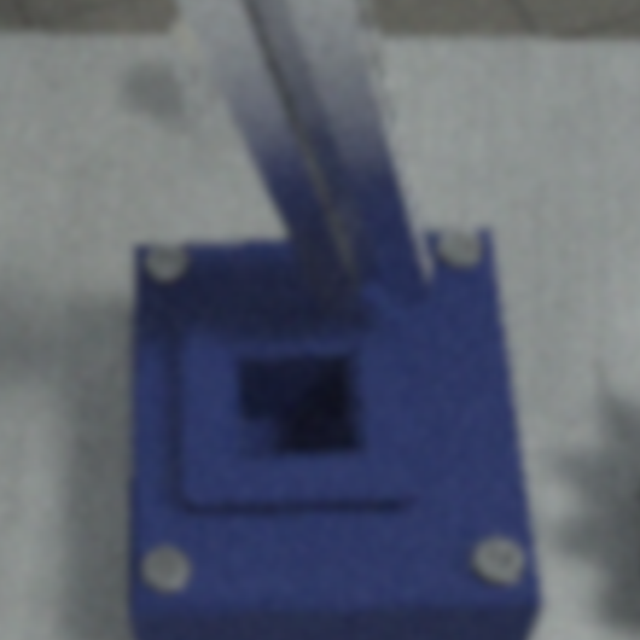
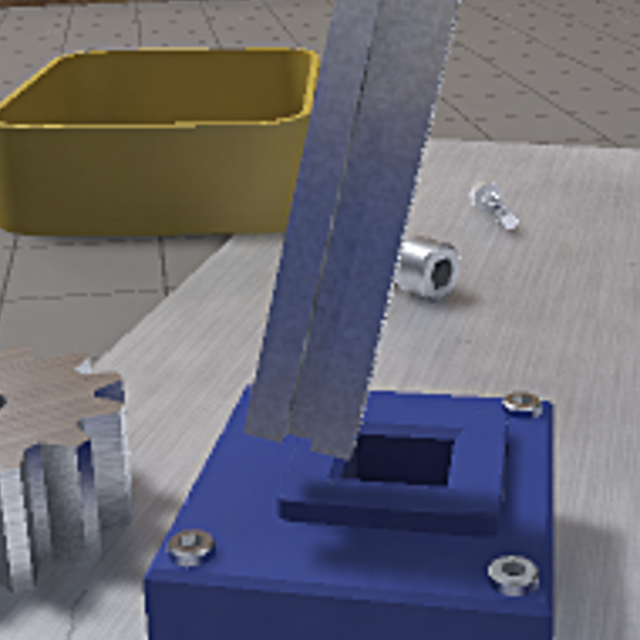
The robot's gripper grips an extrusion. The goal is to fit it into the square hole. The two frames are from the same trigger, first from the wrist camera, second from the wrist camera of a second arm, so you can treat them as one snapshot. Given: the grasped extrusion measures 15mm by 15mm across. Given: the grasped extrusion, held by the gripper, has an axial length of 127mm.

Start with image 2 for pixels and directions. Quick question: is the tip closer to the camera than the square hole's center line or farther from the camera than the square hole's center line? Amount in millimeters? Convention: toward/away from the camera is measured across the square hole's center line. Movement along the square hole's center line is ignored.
Closer, 14 mm
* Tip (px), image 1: [373, 260]
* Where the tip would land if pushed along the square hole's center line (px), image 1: [370, 304]
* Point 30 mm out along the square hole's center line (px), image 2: [399, 270]
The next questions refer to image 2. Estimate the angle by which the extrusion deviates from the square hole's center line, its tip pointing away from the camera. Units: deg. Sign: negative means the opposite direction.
-8.6
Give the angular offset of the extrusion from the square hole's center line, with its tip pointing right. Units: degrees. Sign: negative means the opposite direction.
-13.0
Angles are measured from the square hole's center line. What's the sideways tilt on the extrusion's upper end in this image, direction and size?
Right, 13.0°
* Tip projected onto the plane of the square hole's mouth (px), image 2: [305, 497]
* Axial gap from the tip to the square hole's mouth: 11 mm
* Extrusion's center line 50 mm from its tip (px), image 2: [382, 79]
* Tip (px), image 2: [304, 430]
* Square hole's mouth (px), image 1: [294, 398]
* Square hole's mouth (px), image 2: [398, 452]
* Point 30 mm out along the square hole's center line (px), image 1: [293, 275]
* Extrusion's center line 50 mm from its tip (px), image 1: [306, 71]
